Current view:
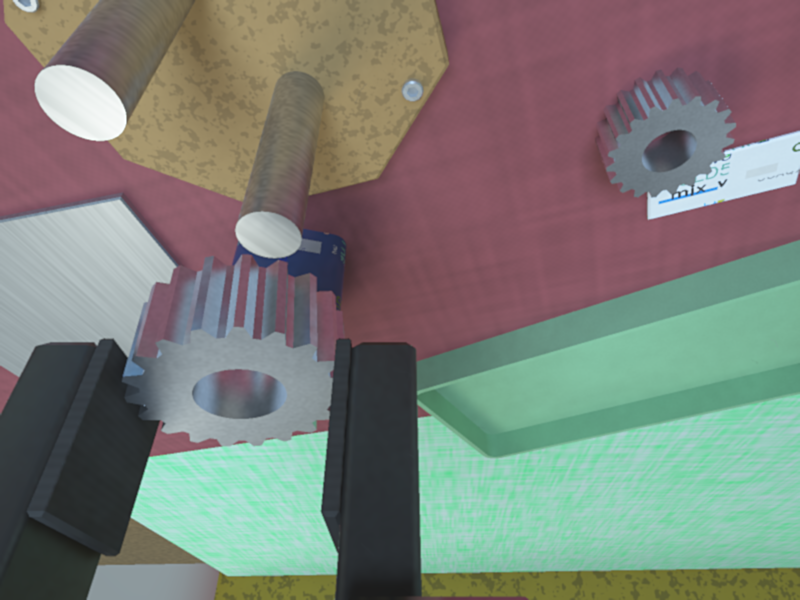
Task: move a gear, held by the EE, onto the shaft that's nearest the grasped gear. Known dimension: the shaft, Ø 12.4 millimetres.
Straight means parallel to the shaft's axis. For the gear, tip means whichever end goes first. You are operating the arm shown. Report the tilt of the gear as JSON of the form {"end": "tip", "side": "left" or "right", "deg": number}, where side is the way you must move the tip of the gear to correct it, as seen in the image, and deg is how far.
{"end": "tip", "side": "right", "deg": 5}
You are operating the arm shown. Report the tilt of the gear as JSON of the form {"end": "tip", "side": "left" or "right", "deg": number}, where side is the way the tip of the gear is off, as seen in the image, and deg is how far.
{"end": "tip", "side": "left", "deg": 5}
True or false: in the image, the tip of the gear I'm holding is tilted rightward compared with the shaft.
False
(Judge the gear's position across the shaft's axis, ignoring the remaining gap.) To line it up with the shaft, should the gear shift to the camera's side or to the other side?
the other side
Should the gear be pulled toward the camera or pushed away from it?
pushed
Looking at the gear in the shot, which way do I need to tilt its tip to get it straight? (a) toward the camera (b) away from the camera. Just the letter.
a
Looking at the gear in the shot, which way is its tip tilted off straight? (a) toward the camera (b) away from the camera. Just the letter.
b
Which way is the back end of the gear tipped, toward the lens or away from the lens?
Toward the lens
